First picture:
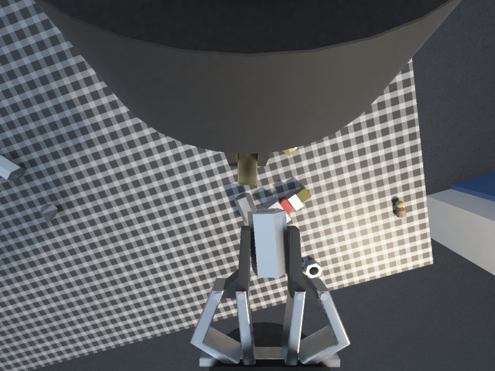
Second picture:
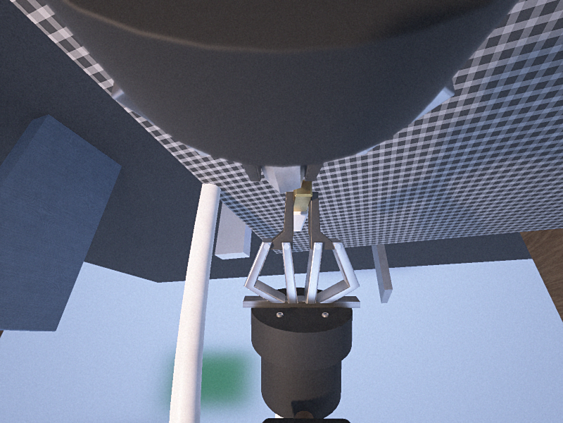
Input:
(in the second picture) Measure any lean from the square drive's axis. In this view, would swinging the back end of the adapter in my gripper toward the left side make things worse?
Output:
Yes
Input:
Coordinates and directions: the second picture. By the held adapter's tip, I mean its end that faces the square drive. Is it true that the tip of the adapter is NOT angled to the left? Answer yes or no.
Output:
yes
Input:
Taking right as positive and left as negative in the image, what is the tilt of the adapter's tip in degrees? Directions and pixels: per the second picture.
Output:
5°
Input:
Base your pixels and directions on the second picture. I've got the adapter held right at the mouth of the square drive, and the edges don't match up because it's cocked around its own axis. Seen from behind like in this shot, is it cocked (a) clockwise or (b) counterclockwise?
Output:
b
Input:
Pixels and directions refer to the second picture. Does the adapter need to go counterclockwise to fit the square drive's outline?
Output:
No
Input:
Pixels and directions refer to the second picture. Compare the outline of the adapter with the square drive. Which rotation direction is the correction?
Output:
Clockwise
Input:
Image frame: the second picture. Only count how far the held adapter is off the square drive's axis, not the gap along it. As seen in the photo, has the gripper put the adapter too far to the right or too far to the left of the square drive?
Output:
It has put it too far to the left.
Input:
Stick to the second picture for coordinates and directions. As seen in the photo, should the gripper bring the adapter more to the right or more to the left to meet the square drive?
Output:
It should bring it more to the right.
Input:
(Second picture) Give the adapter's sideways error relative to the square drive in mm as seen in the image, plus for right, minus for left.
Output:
-13 mm
